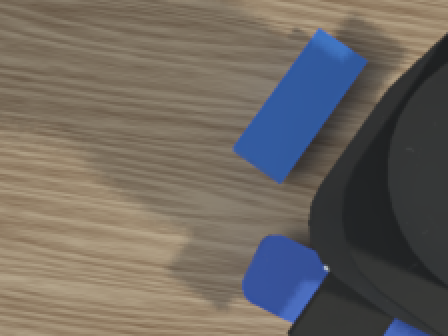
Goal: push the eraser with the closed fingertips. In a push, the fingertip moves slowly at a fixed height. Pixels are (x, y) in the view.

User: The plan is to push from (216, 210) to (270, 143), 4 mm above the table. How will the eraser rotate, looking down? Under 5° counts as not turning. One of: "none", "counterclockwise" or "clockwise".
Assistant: none
